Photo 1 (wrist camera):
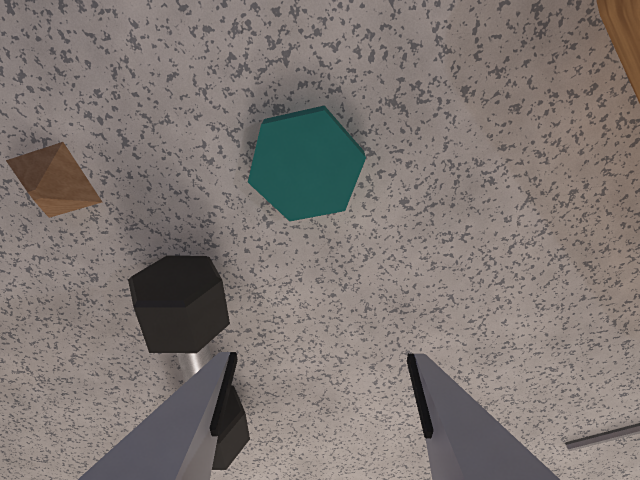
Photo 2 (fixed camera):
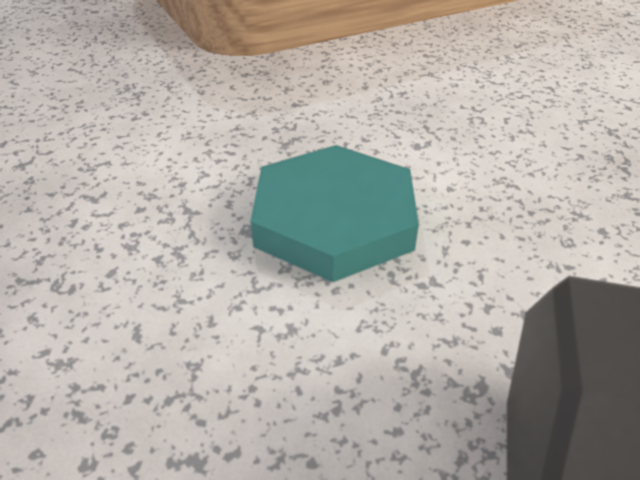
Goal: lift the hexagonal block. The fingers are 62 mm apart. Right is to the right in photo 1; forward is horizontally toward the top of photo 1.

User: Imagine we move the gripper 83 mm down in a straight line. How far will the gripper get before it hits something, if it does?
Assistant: All the way
